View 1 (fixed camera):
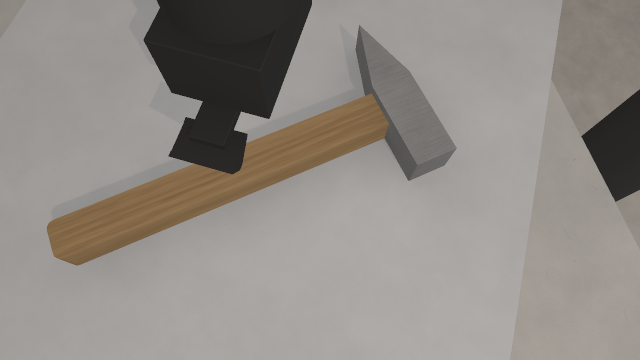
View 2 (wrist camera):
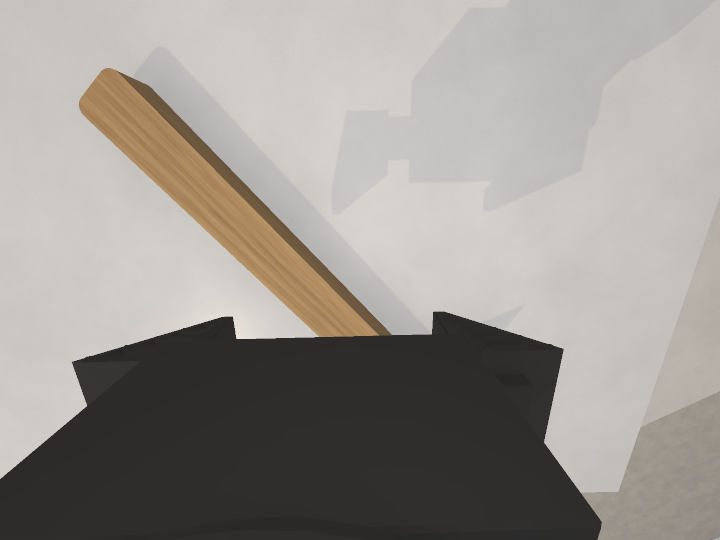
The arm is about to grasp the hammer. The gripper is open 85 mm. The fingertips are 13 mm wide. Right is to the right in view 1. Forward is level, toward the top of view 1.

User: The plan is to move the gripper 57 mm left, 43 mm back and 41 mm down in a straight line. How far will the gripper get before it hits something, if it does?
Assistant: All the way
